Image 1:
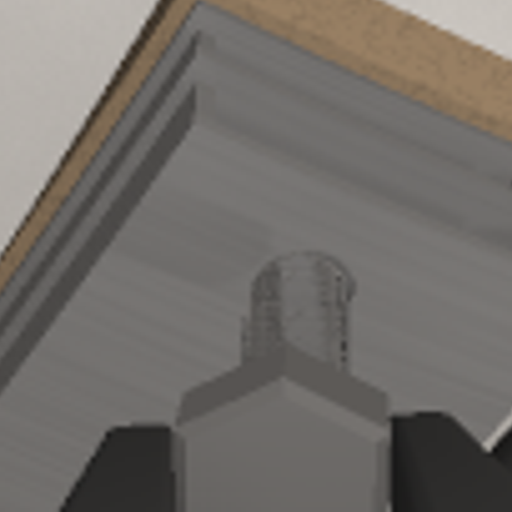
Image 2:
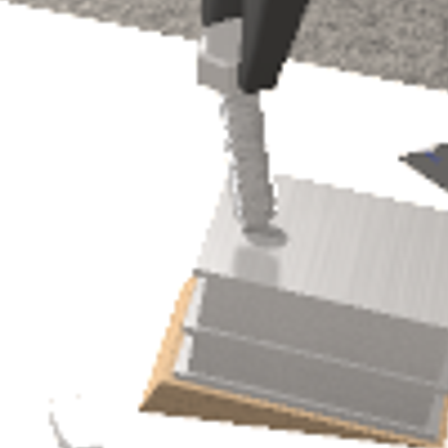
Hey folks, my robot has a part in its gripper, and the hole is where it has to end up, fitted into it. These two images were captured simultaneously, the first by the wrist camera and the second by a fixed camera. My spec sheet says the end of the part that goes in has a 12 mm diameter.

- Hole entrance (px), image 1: (303, 289)
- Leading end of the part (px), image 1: (298, 295)
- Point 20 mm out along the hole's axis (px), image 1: (310, 384)
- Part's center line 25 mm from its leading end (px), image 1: (292, 363)
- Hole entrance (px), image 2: (265, 235)
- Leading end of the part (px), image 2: (255, 213)
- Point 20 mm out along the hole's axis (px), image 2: (279, 173)
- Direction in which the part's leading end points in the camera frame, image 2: [0.21, 0.73, 0.65]
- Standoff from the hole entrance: 8.1 mm
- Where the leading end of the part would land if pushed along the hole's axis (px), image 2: (250, 238)
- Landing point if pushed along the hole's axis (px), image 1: (296, 259)
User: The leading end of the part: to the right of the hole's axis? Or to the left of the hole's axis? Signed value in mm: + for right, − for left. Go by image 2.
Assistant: -4.0
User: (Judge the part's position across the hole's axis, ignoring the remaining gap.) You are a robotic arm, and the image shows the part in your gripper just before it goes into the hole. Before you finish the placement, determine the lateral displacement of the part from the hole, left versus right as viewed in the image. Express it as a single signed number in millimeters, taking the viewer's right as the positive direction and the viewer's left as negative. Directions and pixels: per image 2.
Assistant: -4.0 mm
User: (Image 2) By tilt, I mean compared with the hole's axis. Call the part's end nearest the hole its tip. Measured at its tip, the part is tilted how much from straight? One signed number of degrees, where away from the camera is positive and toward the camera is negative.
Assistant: +12°
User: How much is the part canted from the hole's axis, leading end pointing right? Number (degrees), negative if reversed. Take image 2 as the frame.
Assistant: +14
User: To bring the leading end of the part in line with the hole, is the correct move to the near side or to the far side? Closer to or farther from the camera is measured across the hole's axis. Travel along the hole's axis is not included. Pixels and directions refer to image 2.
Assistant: Far side
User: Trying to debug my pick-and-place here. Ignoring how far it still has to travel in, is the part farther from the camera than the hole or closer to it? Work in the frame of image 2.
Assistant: Closer
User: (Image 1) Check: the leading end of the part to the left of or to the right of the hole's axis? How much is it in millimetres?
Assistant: 0.6 mm left
